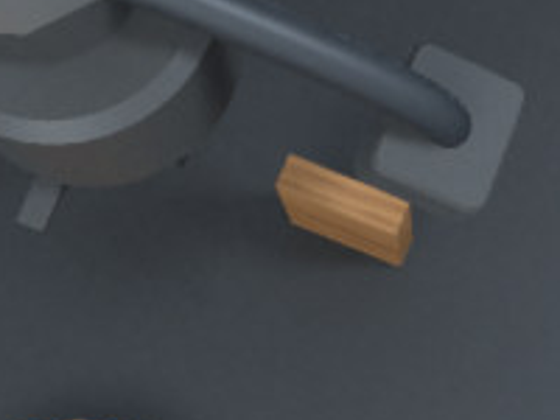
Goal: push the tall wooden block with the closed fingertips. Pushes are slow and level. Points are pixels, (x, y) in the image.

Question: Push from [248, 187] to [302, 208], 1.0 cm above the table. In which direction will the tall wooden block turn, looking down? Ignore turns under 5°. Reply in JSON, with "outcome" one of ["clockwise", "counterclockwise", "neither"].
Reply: {"outcome": "neither"}
